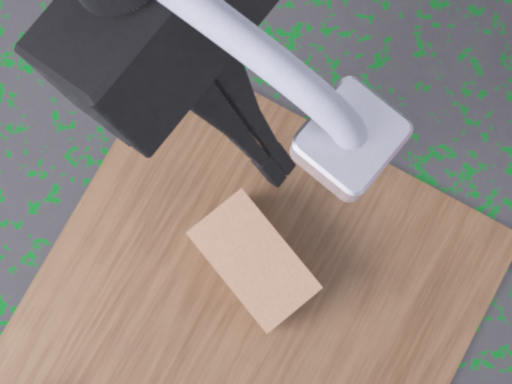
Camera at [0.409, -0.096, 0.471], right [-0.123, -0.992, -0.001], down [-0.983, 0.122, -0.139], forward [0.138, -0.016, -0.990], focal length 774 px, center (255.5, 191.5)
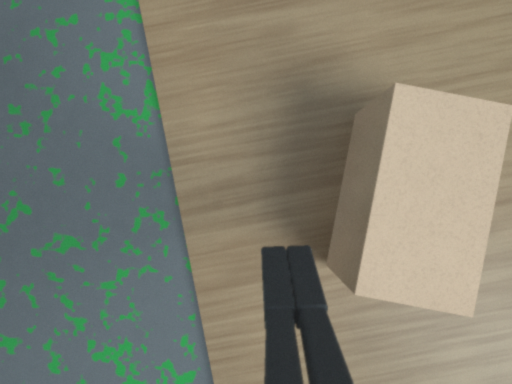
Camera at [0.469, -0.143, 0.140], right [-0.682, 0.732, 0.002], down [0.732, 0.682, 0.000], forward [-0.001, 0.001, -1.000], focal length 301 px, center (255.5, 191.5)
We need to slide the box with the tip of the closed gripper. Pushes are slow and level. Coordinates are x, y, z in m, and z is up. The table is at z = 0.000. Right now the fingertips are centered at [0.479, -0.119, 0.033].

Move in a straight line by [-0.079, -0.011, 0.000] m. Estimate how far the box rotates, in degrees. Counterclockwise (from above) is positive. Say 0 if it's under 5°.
-18

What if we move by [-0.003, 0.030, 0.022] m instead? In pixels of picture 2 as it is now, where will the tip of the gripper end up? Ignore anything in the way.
[377, 337]

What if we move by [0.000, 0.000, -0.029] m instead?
[279, 242]

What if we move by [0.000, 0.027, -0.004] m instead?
[338, 304]

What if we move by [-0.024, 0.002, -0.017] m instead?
[324, 207]

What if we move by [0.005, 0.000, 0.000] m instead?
[276, 265]

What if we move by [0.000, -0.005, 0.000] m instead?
[275, 246]

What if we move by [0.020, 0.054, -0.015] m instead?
[345, 374]
